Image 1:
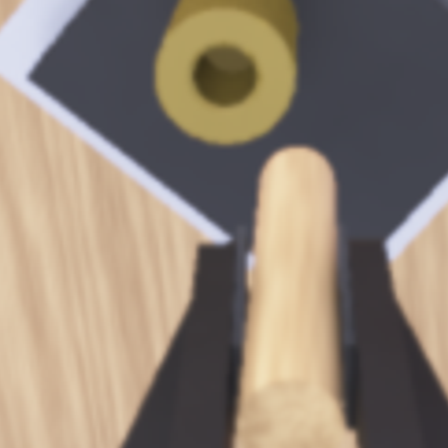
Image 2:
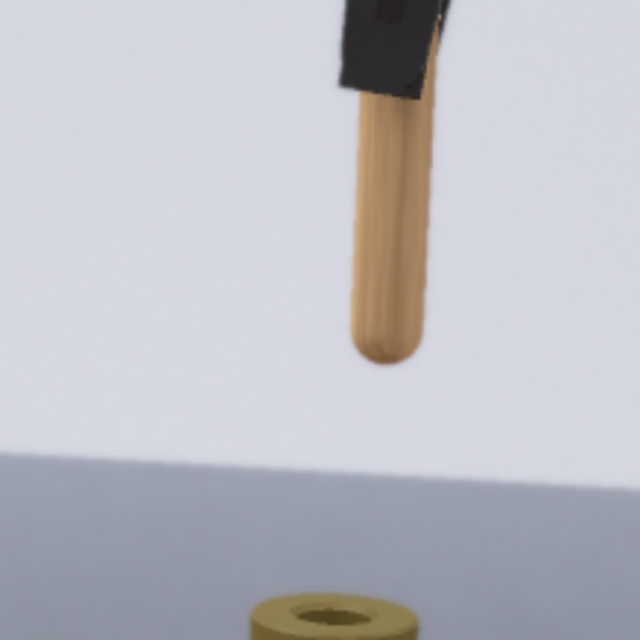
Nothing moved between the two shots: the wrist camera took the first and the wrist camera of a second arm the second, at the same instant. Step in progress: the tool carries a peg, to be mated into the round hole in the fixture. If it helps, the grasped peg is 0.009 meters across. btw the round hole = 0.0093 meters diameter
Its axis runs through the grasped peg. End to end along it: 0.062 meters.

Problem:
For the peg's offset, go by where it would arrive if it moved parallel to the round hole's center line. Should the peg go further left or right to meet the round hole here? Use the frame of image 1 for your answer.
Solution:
left
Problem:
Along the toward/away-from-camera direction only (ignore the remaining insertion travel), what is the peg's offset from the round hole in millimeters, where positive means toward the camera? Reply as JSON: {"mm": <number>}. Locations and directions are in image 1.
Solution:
{"mm": -2}
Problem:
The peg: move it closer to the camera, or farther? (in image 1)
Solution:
Closer
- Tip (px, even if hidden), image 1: (297, 172)
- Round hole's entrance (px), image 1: (224, 78)
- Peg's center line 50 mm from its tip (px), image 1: (292, 360)
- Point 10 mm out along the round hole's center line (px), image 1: (220, 98)
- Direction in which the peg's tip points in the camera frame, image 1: [0.04, -0.27, 0.96]
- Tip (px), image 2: (385, 364)
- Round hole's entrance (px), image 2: (334, 613)
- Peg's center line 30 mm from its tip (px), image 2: (396, 115)
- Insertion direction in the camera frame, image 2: [-0.01, 0.98, 0.19]
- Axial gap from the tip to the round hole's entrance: 29 mm
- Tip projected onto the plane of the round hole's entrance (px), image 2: (375, 593)
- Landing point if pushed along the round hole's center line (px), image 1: (300, 103)
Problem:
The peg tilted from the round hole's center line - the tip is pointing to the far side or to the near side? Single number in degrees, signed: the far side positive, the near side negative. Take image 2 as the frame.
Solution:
0
